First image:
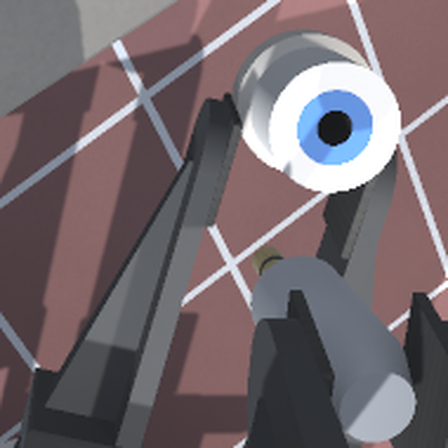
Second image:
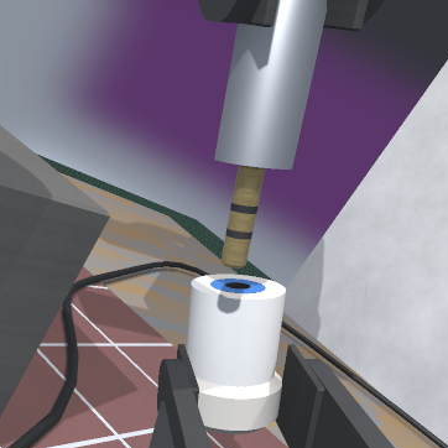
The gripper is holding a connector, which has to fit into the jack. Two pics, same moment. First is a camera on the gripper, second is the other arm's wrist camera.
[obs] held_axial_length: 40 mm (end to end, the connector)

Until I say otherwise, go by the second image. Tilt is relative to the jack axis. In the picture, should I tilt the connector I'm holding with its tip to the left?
No

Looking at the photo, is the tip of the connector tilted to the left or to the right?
To the left.

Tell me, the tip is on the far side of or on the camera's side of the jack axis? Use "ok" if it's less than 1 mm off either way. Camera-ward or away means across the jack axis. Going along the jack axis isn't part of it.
camera's side

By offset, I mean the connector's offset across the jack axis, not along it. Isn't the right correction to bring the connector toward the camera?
No
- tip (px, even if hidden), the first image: x=265, y=258
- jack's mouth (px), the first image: x=334, y=128
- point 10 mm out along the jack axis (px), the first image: x=354, y=144
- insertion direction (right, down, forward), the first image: [0.00, -0.31, 0.95]
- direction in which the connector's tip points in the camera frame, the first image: [-0.08, -0.34, 0.94]
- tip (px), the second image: x=232, y=266
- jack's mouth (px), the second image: x=237, y=285
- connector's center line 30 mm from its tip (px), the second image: x=278, y=30
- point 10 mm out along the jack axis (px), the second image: x=244, y=226
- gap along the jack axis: 7.2 mm
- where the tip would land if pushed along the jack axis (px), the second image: x=227, y=315
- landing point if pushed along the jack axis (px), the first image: x=256, y=241

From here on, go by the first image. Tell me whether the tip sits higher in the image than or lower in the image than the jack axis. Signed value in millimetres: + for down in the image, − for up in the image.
14.0

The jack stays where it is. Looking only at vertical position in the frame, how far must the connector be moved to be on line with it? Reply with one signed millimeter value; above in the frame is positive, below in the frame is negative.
+14.0 mm

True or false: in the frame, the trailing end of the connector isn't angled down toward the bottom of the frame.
False

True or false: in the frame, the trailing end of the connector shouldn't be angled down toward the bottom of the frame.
True
